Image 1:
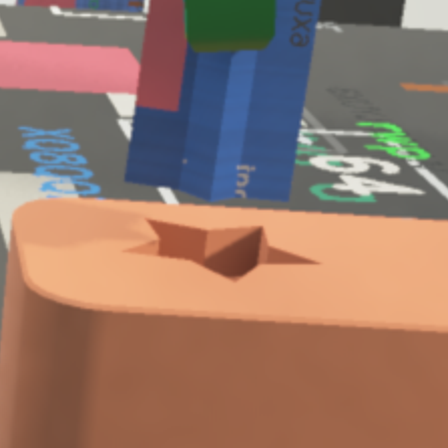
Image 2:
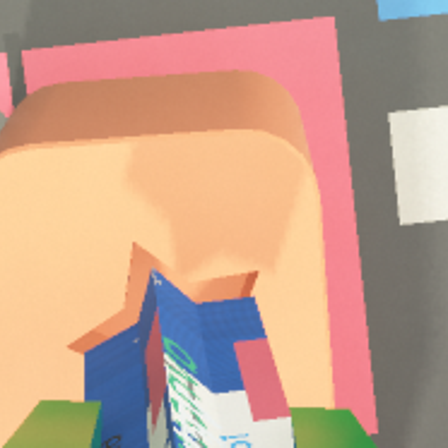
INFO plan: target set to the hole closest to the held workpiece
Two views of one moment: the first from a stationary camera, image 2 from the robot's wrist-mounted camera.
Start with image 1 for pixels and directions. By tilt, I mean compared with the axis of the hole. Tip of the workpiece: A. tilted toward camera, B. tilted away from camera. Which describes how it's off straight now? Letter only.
A

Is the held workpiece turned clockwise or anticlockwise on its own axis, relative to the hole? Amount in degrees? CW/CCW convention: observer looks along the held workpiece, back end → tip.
6 degrees clockwise

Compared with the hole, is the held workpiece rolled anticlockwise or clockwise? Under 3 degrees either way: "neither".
Clockwise
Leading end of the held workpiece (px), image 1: [204, 187]
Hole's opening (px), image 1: [217, 247]
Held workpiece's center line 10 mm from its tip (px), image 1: [216, 104]
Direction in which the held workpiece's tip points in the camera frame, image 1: [-0.11, 0.97, 0.24]
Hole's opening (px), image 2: [175, 339]
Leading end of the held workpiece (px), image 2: [178, 349]
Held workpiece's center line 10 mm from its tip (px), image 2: [186, 400]
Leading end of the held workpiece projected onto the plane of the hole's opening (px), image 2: [180, 319]
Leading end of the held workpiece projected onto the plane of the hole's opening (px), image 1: [197, 244]

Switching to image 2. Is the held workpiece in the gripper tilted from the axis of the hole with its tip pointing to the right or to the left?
Left

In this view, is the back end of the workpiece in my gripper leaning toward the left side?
No
